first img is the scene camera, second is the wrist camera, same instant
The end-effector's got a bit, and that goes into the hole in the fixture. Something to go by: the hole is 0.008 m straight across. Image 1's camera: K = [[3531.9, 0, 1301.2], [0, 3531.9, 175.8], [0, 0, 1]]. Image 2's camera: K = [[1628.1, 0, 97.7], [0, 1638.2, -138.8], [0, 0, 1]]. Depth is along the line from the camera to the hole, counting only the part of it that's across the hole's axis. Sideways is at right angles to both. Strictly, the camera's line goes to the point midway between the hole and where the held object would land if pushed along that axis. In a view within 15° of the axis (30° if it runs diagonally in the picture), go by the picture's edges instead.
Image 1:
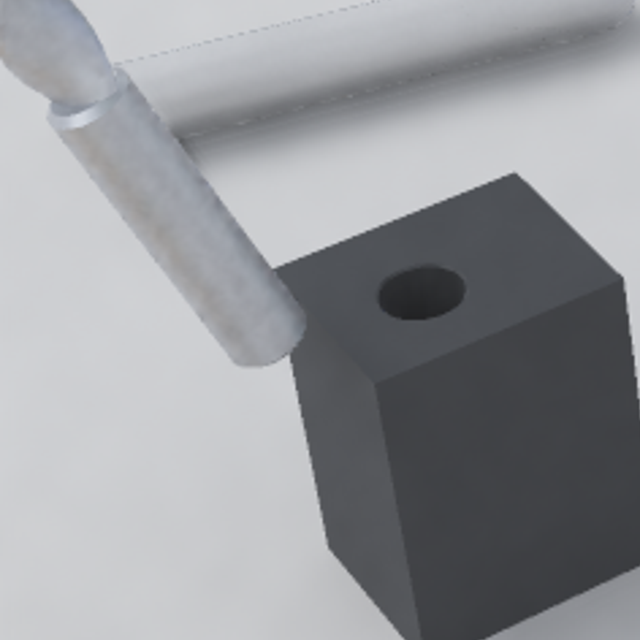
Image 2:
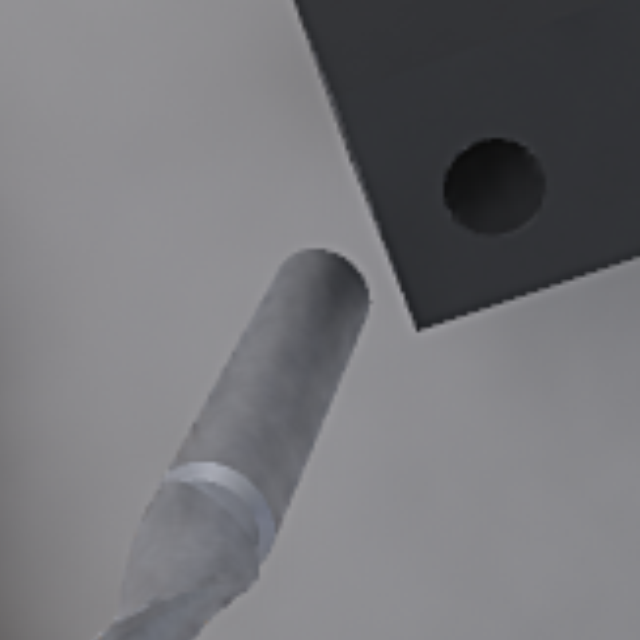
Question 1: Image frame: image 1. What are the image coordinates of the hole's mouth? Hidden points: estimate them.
(422, 291)
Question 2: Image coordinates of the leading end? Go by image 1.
(272, 341)
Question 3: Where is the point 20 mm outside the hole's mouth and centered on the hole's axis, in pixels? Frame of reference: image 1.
(391, 114)
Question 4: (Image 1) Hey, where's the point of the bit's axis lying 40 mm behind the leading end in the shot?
(26, 16)
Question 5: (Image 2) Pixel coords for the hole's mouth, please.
(495, 188)
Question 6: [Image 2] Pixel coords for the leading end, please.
(323, 290)
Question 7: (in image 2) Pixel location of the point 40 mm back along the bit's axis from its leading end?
(166, 617)
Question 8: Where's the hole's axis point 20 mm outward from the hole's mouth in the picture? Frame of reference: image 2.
(568, 312)
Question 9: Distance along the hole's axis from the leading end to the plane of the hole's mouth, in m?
0.0028 m
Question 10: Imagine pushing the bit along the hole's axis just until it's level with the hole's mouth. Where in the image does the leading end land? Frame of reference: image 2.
(318, 273)
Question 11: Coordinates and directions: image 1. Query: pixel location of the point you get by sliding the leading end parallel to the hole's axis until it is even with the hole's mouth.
(277, 366)
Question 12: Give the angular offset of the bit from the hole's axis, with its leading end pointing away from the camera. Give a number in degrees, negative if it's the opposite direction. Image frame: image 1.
0.0
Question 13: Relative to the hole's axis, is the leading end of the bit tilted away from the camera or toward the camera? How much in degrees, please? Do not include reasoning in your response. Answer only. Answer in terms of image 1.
0.0 deg
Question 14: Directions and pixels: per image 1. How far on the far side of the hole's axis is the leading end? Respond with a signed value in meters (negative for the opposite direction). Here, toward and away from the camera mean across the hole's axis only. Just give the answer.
-0.0070
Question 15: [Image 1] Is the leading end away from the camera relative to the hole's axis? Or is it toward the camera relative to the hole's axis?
Toward
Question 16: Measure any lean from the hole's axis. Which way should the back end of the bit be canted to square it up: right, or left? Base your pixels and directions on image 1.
It should be canted right.
